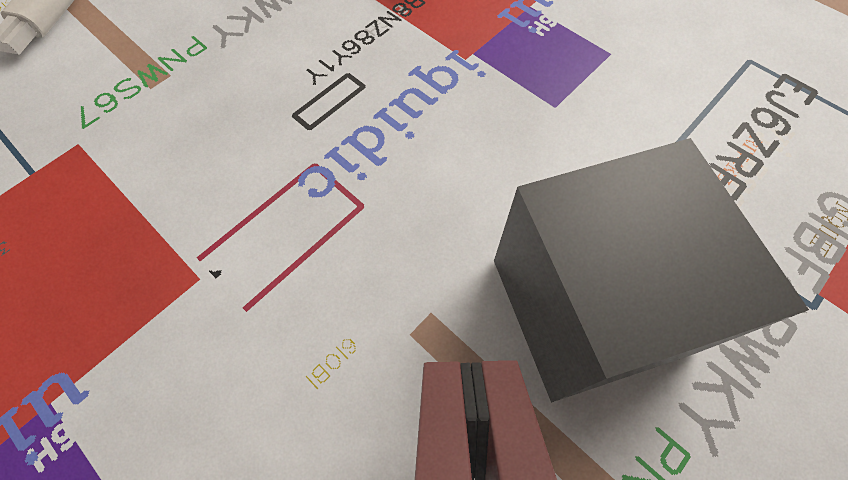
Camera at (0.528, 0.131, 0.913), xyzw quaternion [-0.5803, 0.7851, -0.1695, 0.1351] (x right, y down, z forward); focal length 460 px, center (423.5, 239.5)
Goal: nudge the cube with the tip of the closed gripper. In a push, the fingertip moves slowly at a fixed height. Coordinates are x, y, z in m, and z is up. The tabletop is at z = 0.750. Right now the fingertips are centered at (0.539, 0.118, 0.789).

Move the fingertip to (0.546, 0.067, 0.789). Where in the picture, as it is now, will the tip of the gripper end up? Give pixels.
(636, 309)

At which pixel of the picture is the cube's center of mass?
(615, 279)

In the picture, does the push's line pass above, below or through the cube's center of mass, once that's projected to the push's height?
Below it

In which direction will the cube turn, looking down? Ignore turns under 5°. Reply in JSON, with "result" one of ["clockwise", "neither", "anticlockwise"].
{"result": "anticlockwise"}
